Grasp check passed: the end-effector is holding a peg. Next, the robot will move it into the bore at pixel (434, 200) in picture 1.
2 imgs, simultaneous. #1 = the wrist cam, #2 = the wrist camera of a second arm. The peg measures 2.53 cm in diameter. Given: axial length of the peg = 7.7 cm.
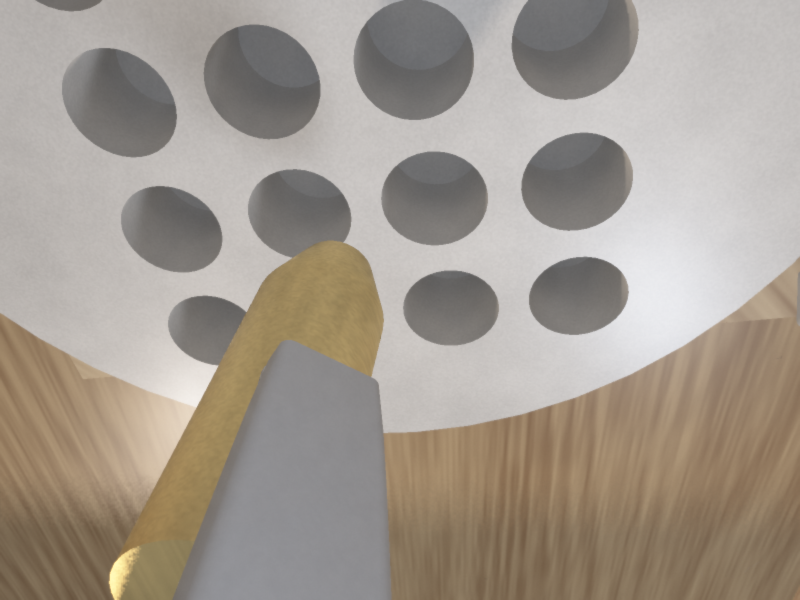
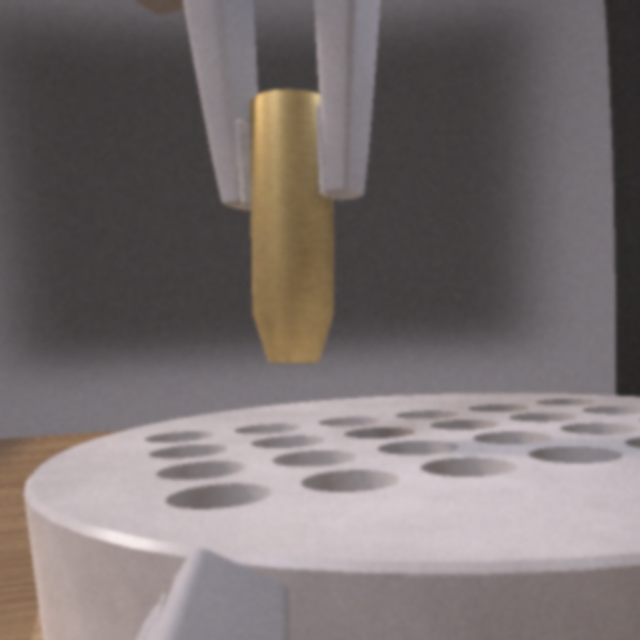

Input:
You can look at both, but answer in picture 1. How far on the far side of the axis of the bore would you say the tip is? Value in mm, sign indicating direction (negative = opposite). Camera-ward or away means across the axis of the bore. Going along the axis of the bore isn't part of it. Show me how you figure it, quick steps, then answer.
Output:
Picture 1: tip at (335,273), bore at (434,200)
Picture 2: tip at (293,362), bore at (314,458)
Let g be the gap along the axis, d the offset away from picture 1's camera, and s the offset to the right in picture 1
s ≈ -20.1 mm
In picture 1 it looks 15.9 mm out along the axis: 0.49 g + 0.87 d + 0.1 s = 15.9
In picture 2 it looks 30.6 mm out along the axis: 0.98 g - 0.19 s = 30.6
Solving: g = 27.3 mm, d = 5.2 mm
Answer: +5.2
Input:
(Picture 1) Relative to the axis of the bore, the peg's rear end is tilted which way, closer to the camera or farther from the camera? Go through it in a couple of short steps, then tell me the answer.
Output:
If it were straight, the peg would be seen about 36° from end-on
It's seen about 34° from end-on
Its rear end leans 36 - 34 = 2° closer to the camera, so its tip points farther from the camera
Answer: Closer
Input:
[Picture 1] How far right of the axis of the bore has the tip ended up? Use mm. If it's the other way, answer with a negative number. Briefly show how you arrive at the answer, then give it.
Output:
Tip at (335,273), bore at (434,200)
Gap along the axis ≈ 27.3 mm
Pushed straight in, it lands at (349,208)
Its miss has a component of 83.5 px left
Scale that way ≈ 4.15 px/mm
Offset = 83.5 / 4.15 = 20.1 mm
Answer: -20.1
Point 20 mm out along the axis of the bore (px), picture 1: (433,246)
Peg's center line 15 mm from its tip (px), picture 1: (319,314)
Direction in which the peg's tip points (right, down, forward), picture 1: [0.12, -0.56, 0.82]
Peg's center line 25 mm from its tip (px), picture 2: (293,281)
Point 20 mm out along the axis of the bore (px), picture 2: (311,390)
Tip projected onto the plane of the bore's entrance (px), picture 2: (298,447)
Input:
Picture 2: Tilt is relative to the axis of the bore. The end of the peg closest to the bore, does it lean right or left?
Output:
It leans left.
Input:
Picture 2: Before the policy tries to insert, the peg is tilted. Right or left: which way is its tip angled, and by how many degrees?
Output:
Left, 3 degrees
